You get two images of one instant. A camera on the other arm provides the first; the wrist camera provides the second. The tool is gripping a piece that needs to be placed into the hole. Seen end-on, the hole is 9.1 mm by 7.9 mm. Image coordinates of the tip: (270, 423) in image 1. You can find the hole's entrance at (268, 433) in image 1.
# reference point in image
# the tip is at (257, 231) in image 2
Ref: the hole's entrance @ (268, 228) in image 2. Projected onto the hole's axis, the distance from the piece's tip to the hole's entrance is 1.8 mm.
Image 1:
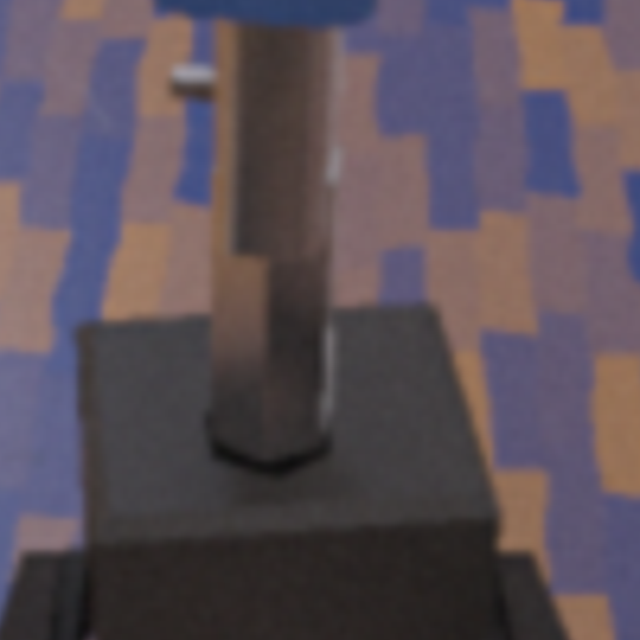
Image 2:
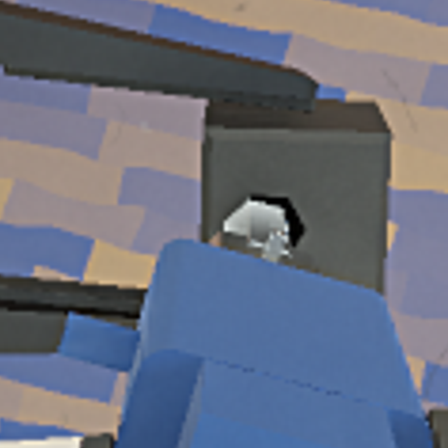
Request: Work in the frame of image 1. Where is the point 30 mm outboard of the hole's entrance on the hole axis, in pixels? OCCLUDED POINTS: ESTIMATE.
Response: (281, 21)
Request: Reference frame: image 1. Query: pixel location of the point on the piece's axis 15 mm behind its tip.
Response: (276, 226)
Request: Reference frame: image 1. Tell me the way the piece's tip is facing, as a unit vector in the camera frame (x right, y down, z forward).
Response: [-0.02, 0.75, 0.66]
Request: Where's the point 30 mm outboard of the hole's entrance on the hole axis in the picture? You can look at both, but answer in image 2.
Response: (272, 301)
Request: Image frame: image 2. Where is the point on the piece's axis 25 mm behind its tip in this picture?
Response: (261, 291)
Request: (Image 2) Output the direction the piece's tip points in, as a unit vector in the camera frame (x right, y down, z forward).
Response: [-0.03, -0.19, 0.98]
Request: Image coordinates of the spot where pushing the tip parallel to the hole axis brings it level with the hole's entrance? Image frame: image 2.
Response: (257, 227)
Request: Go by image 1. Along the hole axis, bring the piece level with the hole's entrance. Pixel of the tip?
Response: (269, 446)
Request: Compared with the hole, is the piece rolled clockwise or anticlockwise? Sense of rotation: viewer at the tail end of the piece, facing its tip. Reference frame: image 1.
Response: clockwise
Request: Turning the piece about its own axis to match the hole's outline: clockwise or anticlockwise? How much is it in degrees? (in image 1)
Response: anticlockwise, 15 deg
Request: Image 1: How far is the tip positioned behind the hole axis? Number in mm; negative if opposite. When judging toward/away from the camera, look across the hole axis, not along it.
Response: -1
